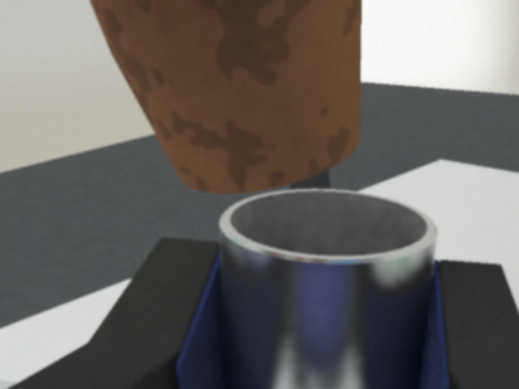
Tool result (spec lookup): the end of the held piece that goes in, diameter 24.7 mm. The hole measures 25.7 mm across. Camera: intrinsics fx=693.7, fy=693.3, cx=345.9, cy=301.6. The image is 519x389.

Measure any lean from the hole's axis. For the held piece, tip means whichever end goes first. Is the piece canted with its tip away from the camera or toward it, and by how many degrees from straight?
Tip away from the camera, 8°

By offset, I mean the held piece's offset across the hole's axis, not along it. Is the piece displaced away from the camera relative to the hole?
No

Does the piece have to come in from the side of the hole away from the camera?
No

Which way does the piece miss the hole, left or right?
left

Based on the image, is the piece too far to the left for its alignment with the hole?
Yes

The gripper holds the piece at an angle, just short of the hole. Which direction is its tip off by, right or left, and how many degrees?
Right, 13 degrees
